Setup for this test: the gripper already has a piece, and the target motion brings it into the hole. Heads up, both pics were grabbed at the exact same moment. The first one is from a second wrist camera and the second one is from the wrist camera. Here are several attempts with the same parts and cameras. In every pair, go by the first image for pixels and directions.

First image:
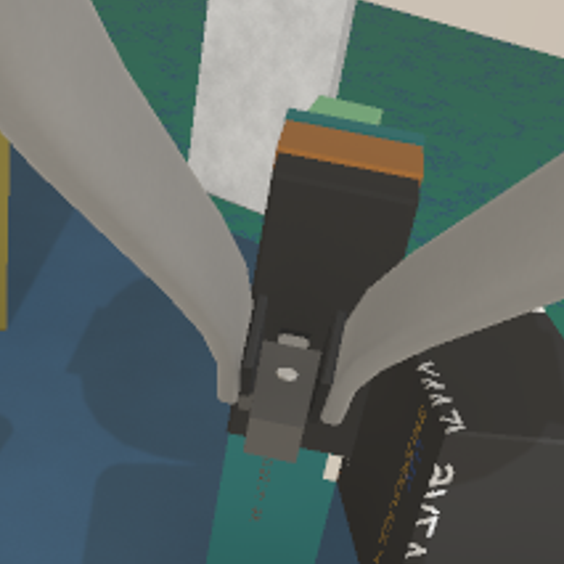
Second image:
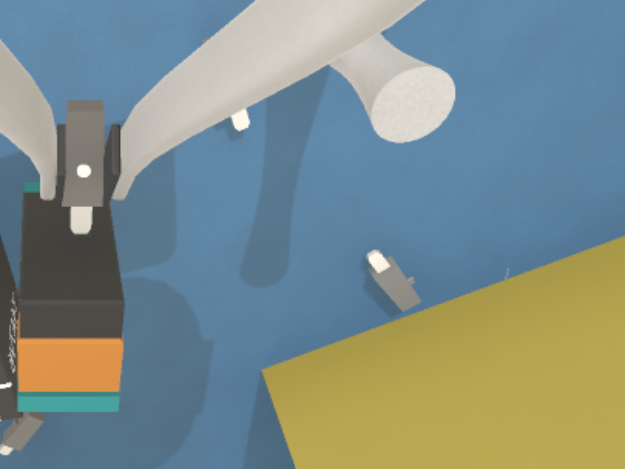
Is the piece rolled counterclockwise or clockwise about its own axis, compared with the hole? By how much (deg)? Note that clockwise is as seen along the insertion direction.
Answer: 0°
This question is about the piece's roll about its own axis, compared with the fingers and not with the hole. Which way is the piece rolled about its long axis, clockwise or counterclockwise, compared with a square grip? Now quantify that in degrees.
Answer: 0°
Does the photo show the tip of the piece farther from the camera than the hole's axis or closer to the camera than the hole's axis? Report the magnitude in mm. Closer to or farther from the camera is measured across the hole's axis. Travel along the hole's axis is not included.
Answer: 0.0 mm
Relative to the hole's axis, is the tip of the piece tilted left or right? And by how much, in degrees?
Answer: 0°
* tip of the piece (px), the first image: (293, 340)
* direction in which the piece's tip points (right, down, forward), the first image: [0.14, -0.60, 0.79]

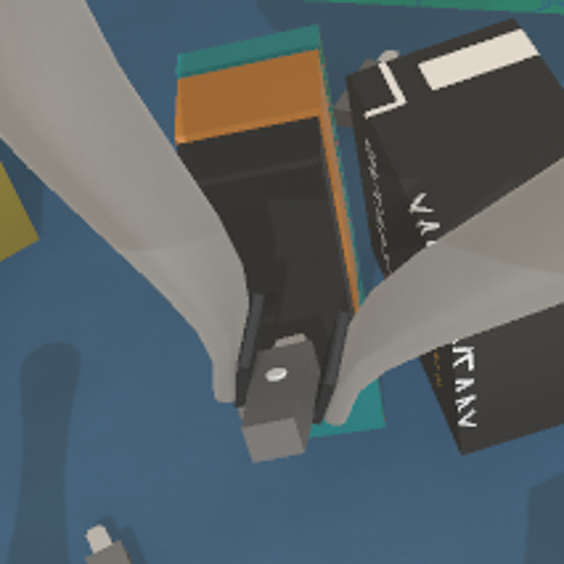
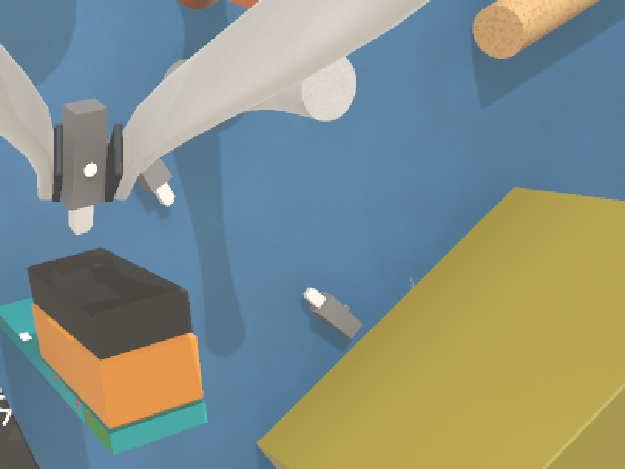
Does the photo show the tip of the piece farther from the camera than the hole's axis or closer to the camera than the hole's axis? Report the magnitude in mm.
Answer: 1.7 mm closer
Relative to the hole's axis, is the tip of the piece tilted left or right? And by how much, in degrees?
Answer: 6° right
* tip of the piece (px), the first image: (293, 340)
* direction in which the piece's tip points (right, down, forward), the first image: [0.14, -0.60, 0.79]
